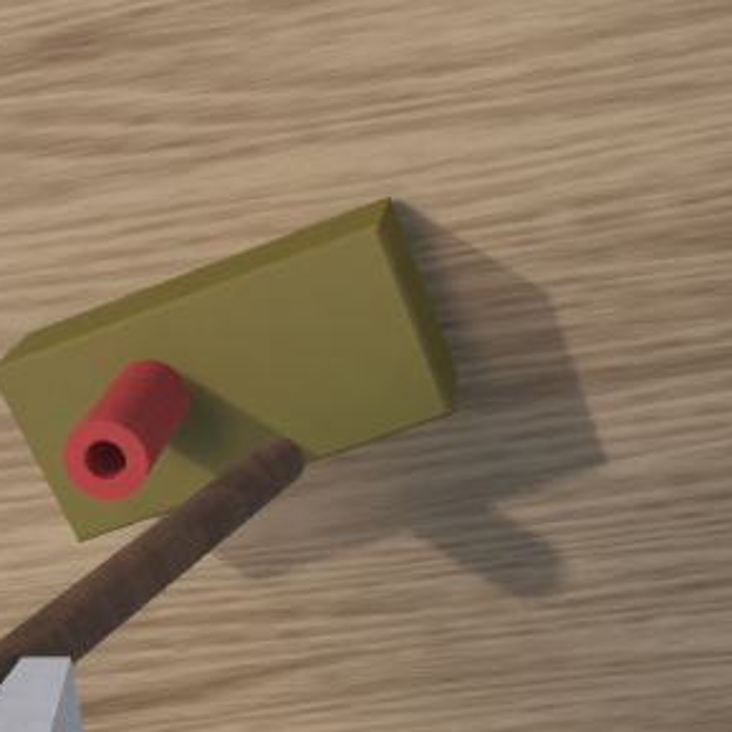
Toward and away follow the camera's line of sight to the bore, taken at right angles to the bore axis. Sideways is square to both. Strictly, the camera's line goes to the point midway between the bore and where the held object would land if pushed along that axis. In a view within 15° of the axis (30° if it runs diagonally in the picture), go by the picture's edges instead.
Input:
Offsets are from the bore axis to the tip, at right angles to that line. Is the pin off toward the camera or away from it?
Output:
toward
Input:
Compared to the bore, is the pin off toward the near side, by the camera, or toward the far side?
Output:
Toward the near side, 32.9 mm.
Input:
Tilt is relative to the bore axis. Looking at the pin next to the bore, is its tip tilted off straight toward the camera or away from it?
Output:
Its tip is tilted off toward the camera.
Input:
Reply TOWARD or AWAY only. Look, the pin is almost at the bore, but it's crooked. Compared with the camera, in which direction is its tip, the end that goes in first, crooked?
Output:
TOWARD
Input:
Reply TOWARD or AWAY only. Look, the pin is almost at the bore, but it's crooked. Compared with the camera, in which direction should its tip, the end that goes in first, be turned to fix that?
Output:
AWAY
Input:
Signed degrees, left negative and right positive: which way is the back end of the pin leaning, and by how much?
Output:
-15°
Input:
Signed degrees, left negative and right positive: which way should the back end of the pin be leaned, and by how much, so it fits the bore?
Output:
+15°
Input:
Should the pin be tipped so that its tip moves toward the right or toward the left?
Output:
Its tip should move toward the left.
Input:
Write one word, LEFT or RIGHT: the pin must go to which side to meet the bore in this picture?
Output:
LEFT
